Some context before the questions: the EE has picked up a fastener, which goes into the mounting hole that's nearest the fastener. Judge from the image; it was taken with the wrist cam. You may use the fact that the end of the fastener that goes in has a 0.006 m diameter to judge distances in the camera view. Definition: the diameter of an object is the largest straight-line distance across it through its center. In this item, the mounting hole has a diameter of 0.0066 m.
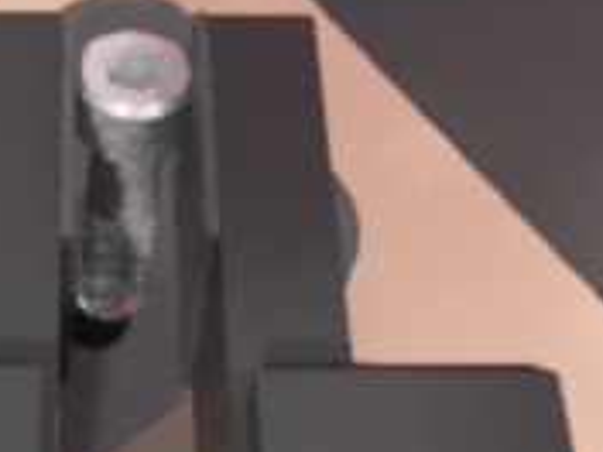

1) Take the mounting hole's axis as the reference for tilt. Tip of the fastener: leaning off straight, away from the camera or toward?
Toward
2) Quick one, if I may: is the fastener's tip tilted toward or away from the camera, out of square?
Toward
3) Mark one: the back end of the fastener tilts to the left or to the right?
right
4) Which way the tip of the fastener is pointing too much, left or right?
It points too much to the left.
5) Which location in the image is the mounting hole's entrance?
(95, 317)
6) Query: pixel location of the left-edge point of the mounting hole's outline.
(60, 319)
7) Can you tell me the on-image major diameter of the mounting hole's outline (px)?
71
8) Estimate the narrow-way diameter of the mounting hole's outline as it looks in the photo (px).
66
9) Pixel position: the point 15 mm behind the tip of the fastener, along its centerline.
(123, 179)
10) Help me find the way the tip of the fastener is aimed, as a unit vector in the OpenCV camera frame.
[-0.05, 0.69, 0.72]
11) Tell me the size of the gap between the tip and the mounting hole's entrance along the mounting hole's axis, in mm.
7.3
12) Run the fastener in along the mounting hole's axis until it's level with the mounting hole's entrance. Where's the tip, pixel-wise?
(112, 323)
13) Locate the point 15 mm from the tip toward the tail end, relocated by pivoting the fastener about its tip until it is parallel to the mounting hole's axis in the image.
(106, 226)
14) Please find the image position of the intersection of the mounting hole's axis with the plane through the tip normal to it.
(92, 288)
